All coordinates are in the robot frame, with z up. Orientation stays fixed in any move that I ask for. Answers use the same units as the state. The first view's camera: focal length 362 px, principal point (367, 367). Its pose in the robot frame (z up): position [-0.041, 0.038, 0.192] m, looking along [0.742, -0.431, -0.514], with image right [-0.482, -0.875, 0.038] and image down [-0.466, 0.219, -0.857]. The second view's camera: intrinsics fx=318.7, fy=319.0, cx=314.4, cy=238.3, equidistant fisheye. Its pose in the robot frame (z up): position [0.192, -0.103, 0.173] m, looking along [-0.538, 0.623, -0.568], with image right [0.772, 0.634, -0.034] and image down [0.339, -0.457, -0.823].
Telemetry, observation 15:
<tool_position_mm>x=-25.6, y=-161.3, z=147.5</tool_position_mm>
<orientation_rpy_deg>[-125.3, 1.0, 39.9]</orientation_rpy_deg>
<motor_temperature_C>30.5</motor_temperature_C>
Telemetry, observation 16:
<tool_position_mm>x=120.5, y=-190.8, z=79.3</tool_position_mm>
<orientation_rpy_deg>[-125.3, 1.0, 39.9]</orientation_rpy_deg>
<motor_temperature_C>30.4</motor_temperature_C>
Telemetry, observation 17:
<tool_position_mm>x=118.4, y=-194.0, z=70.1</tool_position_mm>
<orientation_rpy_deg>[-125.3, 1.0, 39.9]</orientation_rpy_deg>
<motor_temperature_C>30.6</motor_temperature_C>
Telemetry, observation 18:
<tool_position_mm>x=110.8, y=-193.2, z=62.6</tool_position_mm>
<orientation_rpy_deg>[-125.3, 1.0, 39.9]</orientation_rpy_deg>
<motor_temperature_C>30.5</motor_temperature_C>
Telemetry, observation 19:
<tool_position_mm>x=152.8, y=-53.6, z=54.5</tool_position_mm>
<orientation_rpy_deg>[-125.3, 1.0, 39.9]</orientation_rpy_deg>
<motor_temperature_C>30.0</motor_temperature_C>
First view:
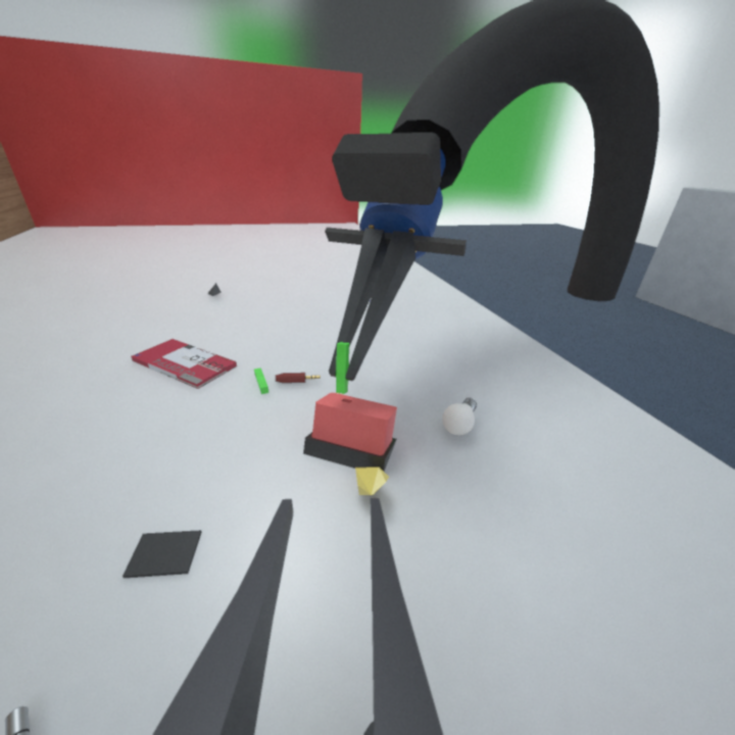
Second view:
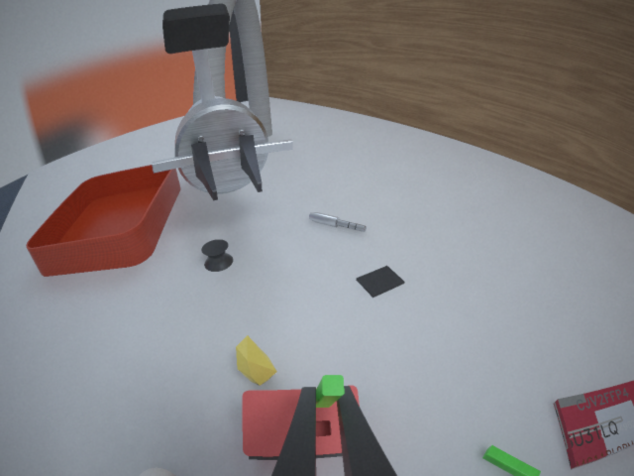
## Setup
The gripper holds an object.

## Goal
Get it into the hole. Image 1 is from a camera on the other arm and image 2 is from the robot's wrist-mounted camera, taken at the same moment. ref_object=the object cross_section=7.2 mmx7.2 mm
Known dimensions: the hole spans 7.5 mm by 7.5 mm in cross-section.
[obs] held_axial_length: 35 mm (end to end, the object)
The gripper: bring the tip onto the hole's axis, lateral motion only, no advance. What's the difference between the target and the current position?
x=7.7, y=-9.1, z=-4.0
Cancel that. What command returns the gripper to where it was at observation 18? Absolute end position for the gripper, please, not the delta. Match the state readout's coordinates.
x=110.8, y=-193.2, z=62.6
